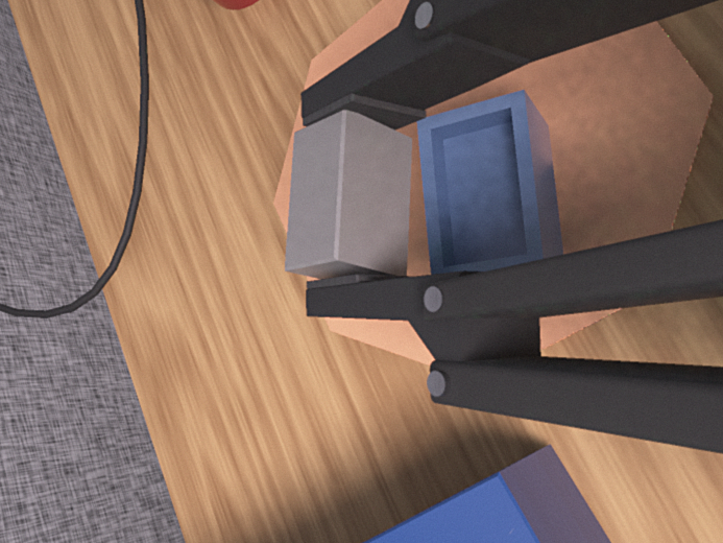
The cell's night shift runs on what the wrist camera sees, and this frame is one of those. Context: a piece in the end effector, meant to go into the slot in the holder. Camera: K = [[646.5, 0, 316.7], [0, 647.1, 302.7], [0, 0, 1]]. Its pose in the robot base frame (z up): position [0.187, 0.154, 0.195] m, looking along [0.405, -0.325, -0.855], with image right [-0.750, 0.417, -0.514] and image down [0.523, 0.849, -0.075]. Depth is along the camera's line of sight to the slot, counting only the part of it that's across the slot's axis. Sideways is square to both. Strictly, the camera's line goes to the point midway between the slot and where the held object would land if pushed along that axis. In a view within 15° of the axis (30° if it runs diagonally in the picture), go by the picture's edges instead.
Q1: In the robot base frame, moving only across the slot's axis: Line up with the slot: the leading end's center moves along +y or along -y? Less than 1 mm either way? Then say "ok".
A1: +y
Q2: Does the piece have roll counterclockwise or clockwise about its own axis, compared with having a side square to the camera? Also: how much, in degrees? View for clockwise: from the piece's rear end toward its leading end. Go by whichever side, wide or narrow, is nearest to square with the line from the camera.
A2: counterclockwise, 24°
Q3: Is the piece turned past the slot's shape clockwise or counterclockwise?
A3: clockwise
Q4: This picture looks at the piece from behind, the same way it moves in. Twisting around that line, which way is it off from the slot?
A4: Clockwise.
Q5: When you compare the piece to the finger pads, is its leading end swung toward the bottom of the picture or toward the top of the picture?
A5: down
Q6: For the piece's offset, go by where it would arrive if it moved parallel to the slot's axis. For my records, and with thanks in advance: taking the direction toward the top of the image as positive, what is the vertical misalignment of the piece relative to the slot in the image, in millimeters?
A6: -17.4 mm
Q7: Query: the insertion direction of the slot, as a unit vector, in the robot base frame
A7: [0.00, 0.00, -1.00]
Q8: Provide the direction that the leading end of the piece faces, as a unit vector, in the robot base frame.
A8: [-0.24, 0.24, -0.94]
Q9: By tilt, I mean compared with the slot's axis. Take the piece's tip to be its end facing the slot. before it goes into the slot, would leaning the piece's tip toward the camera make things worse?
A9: yes
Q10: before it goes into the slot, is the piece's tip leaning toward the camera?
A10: yes
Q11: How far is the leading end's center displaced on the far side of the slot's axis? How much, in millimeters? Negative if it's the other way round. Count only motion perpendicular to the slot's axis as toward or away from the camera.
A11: 12.4
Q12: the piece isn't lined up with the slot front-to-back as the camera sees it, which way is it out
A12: back, away from the camera
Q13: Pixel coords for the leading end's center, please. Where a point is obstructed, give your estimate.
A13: (383, 215)
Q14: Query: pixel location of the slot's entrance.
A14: (476, 188)
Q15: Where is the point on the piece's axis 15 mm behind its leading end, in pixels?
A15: (340, 200)
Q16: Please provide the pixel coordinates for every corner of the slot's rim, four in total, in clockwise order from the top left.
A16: (430, 129), (511, 107), (527, 254), (443, 267)
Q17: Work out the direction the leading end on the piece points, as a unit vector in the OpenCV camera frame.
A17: [0.76, 0.15, 0.63]
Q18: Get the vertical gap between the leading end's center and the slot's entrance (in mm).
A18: 14.1 mm
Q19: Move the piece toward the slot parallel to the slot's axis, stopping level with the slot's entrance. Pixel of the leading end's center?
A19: (405, 224)
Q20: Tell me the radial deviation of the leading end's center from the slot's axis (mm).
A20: 21.4 mm
